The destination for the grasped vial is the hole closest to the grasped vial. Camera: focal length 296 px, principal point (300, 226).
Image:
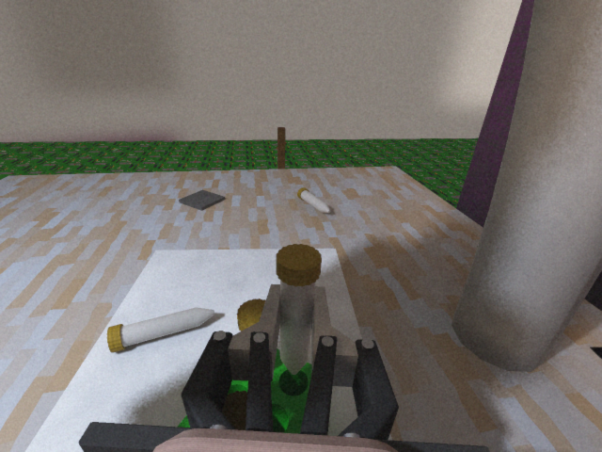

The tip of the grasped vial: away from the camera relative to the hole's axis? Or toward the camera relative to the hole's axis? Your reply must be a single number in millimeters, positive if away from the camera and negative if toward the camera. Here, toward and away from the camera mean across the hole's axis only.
0.0
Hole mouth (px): (293, 381)
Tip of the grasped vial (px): (294, 371)
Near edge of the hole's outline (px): (293, 396)
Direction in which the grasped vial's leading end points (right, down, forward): [-0.04, 0.87, 0.49]
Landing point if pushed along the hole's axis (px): (293, 381)
